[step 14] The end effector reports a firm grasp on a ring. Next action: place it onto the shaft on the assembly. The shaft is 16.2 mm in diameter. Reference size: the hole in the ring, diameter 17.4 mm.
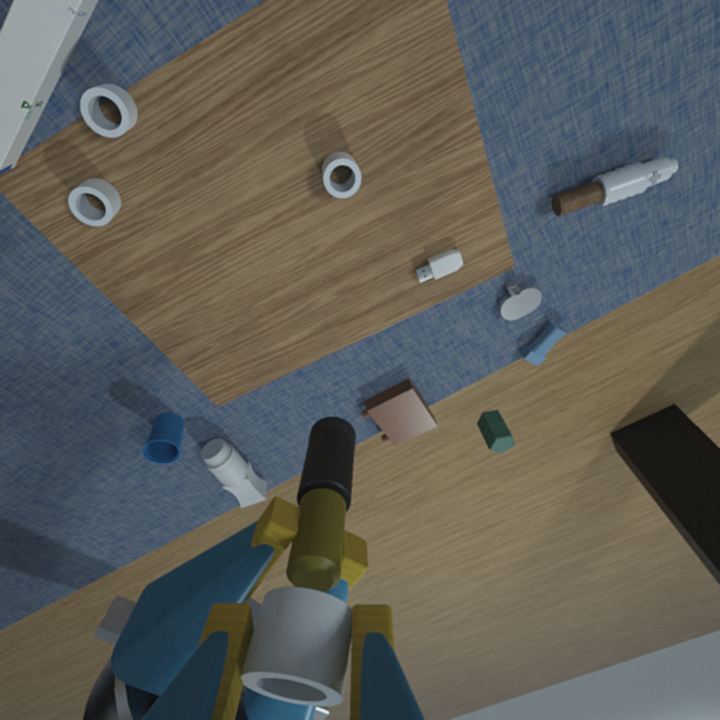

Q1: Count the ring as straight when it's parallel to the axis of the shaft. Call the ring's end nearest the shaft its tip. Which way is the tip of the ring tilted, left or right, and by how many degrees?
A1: Right, 4 degrees
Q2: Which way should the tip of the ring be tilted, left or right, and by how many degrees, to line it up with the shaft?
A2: Left, 4 degrees
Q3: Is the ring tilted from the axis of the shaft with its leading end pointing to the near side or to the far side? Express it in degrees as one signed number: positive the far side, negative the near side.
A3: -14
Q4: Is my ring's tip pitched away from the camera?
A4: No.
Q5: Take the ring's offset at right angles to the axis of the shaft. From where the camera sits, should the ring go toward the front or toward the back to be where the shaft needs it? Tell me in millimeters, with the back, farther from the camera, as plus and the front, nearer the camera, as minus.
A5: +1.7 mm
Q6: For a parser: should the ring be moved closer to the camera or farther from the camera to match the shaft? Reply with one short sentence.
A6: It should be moved farther from the camera.
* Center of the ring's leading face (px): [309, 607]
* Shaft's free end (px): [312, 580]
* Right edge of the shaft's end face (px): [333, 582]
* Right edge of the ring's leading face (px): [354, 616]
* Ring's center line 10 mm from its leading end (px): [299, 649]
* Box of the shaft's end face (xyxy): [291, 566, 333, 594]
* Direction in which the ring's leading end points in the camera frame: [0.14, -0.64, 0.76]
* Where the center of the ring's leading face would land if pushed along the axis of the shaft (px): [313, 576]
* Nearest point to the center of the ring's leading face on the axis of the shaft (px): [308, 610]
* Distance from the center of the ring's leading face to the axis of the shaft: 1.7 mm
